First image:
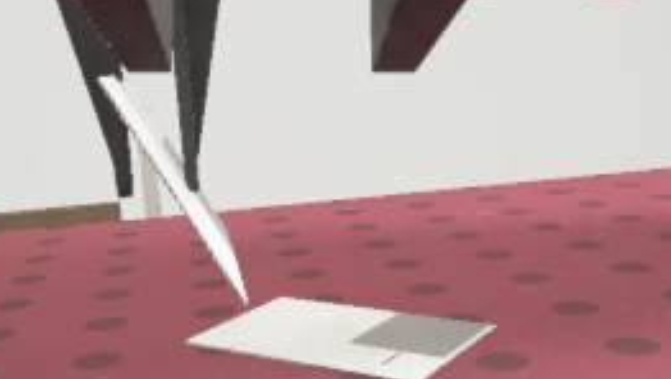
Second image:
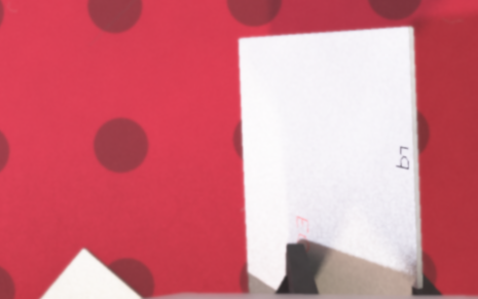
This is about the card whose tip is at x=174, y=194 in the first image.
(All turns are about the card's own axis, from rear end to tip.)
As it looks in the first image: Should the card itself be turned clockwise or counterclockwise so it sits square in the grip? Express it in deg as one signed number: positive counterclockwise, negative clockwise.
-27
